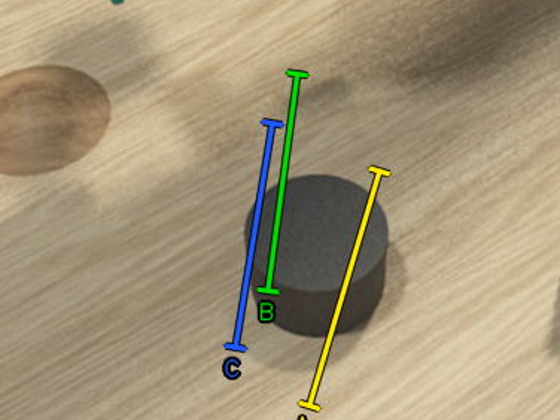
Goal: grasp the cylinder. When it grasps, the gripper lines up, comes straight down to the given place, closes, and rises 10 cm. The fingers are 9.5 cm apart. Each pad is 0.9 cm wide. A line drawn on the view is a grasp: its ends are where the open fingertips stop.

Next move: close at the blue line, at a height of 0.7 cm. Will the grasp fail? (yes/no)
yes
